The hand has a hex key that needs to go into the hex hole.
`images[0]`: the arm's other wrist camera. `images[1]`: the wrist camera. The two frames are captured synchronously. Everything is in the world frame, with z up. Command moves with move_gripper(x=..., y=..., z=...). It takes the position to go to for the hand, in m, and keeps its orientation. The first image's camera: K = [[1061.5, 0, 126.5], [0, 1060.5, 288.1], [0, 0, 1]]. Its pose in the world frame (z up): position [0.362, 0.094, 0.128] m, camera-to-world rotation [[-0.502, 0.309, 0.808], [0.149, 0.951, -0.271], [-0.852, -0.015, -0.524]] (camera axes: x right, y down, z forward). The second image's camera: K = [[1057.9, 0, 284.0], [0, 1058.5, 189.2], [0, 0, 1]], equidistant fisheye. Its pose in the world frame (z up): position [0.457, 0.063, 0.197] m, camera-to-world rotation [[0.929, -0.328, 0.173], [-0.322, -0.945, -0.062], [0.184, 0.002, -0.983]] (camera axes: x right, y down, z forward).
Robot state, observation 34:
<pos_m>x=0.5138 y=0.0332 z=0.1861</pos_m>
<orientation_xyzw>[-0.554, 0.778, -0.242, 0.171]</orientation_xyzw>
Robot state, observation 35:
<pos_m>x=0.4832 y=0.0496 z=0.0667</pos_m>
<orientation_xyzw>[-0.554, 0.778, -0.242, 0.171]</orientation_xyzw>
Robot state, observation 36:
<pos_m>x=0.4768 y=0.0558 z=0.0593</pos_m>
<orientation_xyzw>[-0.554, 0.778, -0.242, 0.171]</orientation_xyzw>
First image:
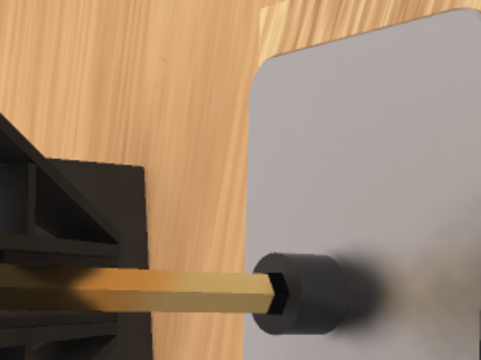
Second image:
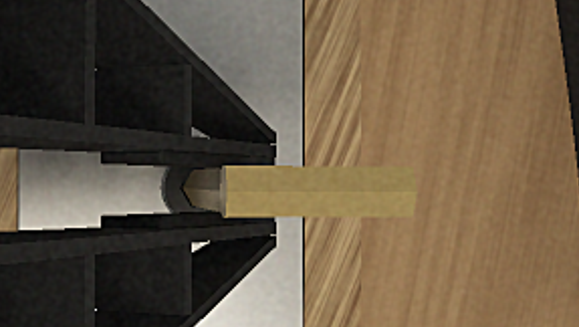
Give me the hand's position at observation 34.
x=0.5138 y=0.0332 z=0.1861
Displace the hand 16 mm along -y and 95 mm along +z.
move_gripper(x=0.4768, y=0.0398, z=0.1543)
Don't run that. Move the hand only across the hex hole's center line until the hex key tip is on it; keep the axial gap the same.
move_gripper(x=0.4769, y=0.0558, z=0.0593)
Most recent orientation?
[-0.554, 0.778, -0.242, 0.171]
